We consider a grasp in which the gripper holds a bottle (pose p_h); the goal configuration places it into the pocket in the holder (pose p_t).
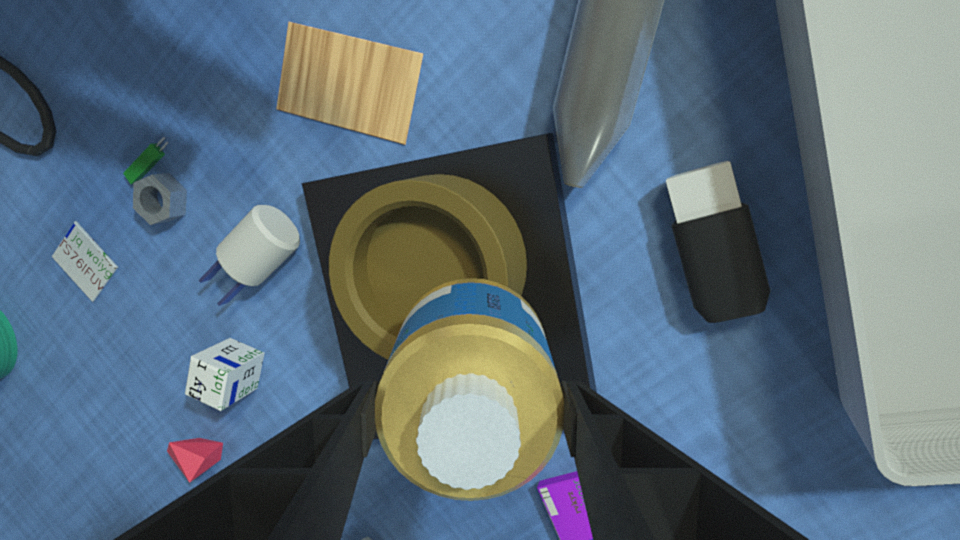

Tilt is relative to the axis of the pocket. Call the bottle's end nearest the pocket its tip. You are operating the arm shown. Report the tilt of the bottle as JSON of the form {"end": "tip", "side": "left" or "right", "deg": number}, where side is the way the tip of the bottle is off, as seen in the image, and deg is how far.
{"end": "tip", "side": "left", "deg": 17}

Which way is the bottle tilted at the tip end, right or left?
Left

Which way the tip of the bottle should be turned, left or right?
It should be turned to the right.

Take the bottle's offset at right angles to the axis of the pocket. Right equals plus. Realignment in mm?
-24.4 mm

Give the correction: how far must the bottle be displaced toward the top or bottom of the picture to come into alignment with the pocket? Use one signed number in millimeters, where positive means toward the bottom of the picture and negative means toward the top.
-18.2 mm

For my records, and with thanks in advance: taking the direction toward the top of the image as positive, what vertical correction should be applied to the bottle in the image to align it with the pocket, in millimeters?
+18.2 mm

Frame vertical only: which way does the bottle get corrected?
Toward the top
